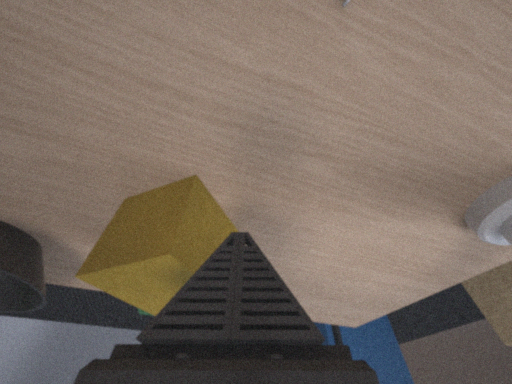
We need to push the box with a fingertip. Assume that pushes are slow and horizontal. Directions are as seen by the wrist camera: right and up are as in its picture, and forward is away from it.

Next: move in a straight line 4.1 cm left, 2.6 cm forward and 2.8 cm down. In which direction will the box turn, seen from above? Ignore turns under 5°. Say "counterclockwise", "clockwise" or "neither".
neither

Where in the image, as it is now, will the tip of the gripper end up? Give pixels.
[186, 267]

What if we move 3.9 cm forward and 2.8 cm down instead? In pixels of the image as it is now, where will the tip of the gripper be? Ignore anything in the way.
[243, 261]

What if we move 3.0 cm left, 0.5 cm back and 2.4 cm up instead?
[188, 196]

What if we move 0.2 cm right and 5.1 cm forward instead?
[246, 223]
